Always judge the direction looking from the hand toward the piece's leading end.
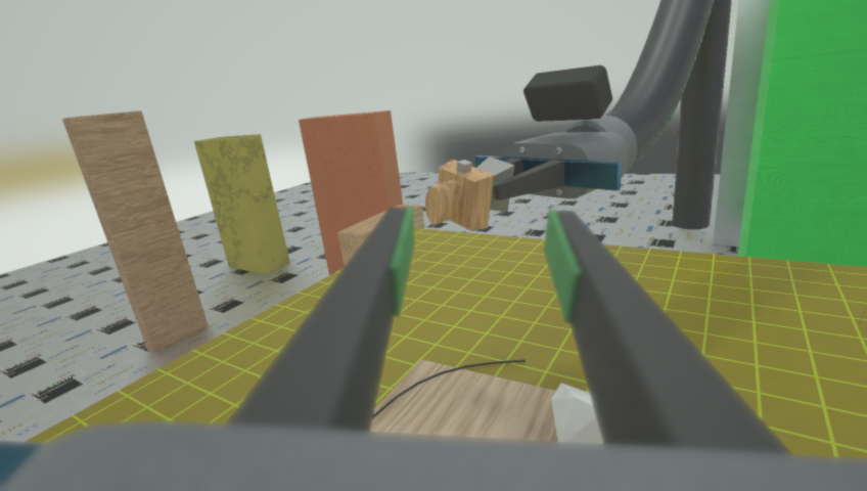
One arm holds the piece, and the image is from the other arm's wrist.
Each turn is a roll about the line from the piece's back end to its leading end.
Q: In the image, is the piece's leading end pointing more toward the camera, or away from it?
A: toward
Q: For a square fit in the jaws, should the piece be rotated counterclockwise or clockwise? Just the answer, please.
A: clockwise
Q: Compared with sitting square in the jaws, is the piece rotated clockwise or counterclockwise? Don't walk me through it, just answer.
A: counterclockwise
